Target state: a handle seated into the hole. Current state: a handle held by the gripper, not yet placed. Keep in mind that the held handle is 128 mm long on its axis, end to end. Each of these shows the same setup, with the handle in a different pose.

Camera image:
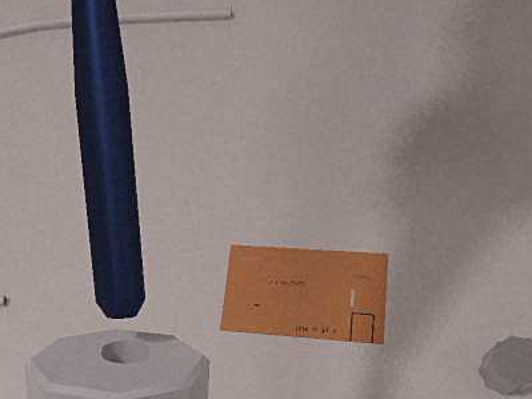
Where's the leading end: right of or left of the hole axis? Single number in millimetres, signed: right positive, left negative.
-0.8

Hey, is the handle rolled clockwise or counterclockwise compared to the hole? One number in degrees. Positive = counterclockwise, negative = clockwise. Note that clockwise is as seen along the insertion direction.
30

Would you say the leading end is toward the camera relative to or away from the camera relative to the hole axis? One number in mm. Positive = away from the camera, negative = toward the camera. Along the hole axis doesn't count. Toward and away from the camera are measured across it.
1.7

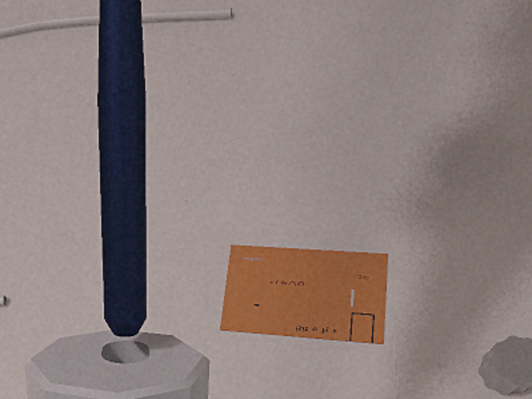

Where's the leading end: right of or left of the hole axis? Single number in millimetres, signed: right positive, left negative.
0.0

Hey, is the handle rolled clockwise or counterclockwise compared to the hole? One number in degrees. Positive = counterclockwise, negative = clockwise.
0

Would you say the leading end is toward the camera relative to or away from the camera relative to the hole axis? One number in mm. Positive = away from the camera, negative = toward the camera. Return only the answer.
0.0

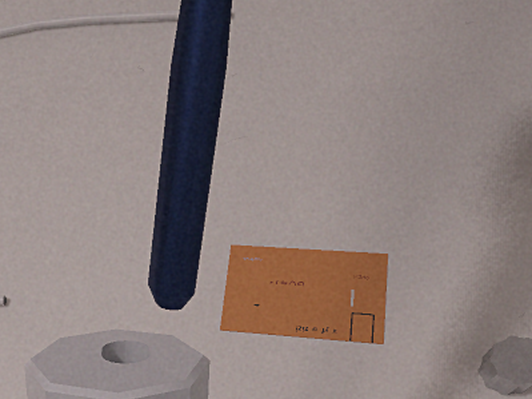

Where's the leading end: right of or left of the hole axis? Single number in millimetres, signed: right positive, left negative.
10.6

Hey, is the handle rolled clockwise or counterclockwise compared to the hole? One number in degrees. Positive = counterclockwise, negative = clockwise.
11

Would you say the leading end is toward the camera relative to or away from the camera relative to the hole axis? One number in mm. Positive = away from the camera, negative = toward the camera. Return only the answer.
0.8

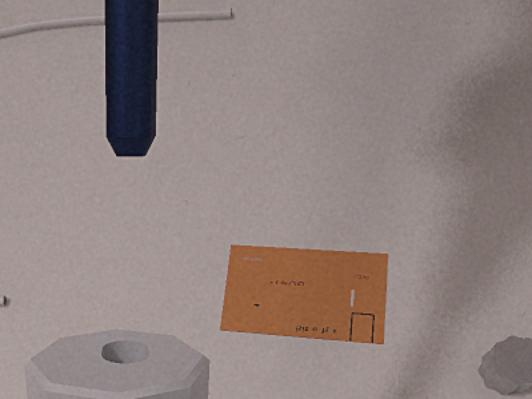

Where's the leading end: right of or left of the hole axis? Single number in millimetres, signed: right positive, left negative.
1.9

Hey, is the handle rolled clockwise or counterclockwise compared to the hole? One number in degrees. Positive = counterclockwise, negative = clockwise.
-14

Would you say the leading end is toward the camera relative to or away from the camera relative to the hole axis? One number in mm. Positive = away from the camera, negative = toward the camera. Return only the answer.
2.9

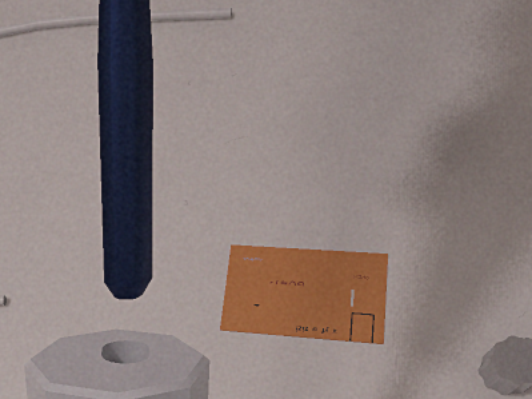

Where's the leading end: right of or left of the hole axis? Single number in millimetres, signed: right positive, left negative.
1.0

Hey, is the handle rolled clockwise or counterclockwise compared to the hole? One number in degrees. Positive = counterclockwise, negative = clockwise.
-27

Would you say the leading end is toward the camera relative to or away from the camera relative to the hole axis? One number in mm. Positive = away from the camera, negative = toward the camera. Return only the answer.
5.3

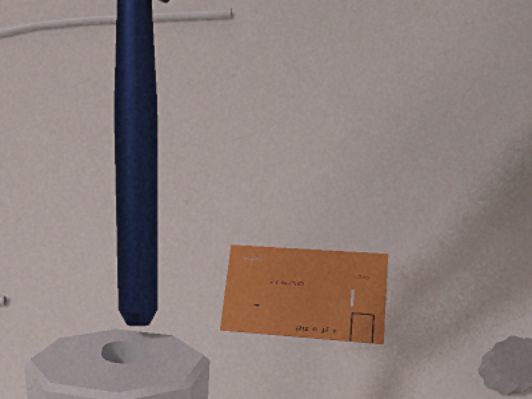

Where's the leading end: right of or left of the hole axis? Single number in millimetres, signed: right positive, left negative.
3.2

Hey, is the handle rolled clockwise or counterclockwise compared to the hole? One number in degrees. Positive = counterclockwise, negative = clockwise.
0

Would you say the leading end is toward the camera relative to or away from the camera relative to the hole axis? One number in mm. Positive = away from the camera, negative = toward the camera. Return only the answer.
9.0

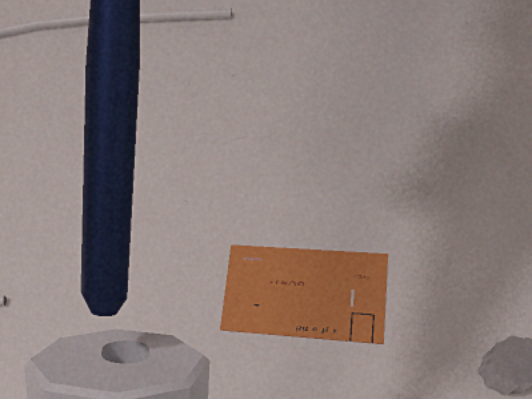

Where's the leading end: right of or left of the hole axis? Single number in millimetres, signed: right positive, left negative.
-5.2

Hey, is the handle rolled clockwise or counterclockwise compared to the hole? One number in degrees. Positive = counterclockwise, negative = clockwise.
10

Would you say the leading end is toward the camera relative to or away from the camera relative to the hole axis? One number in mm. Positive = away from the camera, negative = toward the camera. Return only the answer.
-4.8

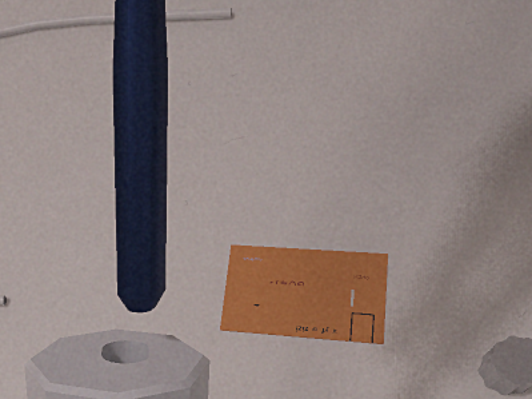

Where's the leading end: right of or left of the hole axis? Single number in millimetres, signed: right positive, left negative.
4.1

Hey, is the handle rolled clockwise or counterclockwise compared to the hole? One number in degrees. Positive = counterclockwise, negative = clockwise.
-24

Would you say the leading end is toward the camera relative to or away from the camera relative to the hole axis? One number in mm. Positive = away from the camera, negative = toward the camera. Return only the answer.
1.5
